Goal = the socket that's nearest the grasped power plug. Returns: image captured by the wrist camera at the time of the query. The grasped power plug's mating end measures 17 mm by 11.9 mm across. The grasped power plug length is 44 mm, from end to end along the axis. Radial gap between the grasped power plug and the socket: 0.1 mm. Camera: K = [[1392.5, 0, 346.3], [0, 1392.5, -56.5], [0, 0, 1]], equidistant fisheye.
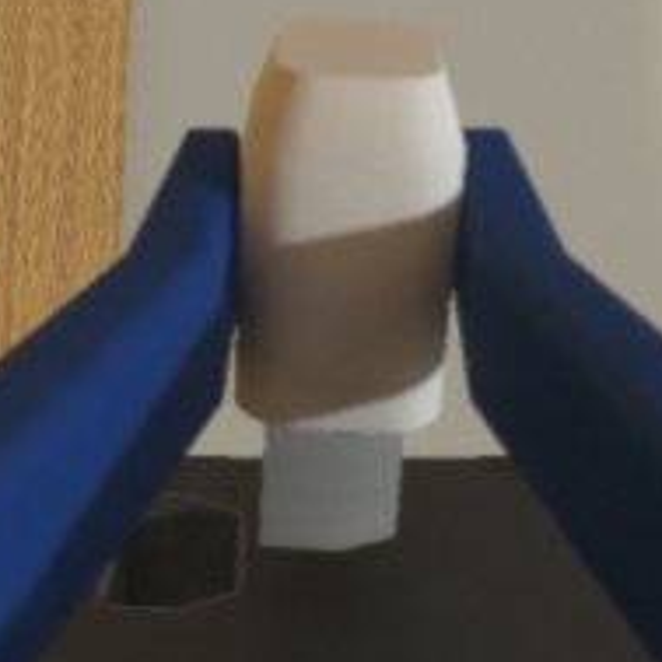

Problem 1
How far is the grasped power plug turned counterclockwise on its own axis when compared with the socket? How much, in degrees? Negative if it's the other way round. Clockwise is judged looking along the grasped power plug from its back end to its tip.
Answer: -2

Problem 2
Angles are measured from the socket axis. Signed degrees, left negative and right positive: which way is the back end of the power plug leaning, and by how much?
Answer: +2°

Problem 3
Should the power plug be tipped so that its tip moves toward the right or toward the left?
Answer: Its tip should move toward the right.

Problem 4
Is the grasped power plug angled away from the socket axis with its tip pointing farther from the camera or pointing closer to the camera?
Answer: closer

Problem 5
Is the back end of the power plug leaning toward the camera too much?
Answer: No

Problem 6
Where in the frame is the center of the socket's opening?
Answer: (173, 550)

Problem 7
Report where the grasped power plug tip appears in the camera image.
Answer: (328, 498)

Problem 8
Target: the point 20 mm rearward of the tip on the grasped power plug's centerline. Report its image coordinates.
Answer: (341, 310)

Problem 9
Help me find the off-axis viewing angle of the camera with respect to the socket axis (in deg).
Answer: 52

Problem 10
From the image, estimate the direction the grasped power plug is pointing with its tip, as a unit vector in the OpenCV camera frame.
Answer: [-0.06, 0.98, 0.19]

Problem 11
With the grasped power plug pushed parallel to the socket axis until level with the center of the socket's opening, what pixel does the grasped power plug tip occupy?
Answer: (327, 552)

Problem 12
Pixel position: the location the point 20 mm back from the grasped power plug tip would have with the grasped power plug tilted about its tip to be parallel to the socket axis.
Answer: (332, 313)
